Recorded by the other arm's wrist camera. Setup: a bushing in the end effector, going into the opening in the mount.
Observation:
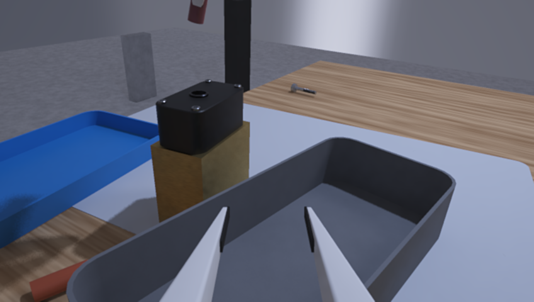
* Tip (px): (195, 21)
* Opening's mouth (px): (198, 92)
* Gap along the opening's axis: 48 mm
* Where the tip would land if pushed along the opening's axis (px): (198, 92)

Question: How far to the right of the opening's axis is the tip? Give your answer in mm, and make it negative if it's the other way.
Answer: 0

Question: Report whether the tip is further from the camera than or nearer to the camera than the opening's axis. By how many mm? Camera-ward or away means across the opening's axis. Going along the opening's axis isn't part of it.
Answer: Can't tell exactly from this view: probably between 7 mm nearer and 3 mm further. I'd look again from closer, or from another side.

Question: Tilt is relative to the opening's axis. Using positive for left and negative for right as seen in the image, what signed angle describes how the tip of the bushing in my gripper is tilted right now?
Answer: 13°

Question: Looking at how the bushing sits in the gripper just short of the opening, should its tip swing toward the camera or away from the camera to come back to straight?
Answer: Its tip should swing 7° toward the camera.

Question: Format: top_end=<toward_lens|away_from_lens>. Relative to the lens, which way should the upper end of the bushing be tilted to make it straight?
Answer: top_end=away_from_lens
